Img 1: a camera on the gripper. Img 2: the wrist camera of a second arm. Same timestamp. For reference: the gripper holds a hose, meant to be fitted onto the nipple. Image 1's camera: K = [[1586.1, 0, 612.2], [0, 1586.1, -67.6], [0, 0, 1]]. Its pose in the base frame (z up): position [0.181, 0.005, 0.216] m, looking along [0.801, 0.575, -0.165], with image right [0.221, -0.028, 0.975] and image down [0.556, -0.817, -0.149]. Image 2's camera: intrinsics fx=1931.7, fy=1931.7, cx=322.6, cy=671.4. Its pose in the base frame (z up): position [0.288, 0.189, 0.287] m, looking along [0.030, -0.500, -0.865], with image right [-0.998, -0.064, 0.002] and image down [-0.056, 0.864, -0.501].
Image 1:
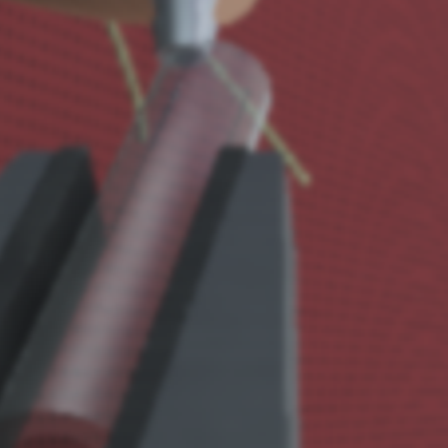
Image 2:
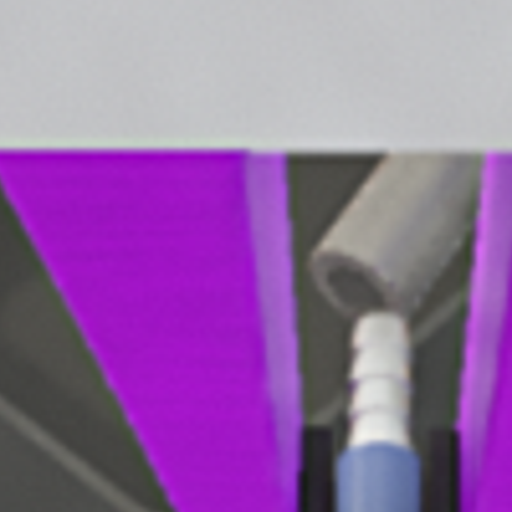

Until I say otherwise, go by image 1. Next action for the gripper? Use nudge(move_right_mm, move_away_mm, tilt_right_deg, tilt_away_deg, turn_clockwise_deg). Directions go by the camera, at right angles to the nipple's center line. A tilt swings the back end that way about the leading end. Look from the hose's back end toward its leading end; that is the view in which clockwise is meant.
nudge(-2.7, -1.2, 13, 27, 0)
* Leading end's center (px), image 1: (214, 86)
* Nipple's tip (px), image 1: (182, 56)
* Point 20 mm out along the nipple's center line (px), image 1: (179, 270)
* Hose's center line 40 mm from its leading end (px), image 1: (77, 417)
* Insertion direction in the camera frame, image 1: [-0.14, -0.82, 0.56]
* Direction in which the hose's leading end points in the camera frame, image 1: [0.00, -0.45, 0.89]
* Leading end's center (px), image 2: (357, 292)
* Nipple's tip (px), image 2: (381, 328)
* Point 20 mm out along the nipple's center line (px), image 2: (384, 146)
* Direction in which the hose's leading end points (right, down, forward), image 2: [-0.52, 0.78, -0.36]
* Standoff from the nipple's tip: 2.4 mm
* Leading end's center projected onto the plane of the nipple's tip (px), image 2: (356, 315)
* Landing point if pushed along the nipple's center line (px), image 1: (214, 63)
